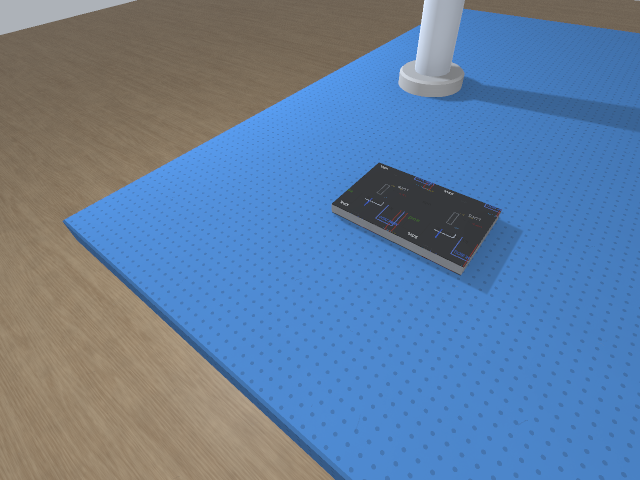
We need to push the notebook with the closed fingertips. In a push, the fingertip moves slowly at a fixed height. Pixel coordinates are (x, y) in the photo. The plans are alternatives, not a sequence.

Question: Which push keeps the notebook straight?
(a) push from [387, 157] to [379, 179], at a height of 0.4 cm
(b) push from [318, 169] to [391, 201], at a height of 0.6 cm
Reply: (b)

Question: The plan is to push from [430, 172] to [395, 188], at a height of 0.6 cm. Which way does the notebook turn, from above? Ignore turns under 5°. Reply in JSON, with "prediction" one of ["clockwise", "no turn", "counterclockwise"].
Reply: {"prediction": "counterclockwise"}

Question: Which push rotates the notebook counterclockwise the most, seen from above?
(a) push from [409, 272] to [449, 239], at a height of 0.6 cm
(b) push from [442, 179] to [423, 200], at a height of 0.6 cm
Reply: (a)

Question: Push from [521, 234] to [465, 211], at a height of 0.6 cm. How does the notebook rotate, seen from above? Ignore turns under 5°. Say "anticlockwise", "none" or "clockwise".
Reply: anticlockwise

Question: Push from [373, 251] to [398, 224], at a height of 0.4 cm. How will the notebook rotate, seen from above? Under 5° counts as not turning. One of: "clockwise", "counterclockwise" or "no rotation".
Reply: no rotation

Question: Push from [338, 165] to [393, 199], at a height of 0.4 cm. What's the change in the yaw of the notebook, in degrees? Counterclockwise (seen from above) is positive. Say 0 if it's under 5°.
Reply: 0

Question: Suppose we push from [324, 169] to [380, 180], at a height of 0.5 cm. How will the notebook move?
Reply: It slides, and turns clockwise by about 10° (seen from above).

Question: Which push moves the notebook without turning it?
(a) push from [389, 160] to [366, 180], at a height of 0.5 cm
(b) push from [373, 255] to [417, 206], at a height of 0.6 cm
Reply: (b)

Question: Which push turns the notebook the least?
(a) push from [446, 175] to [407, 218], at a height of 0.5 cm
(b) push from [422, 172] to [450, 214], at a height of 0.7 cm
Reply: (a)
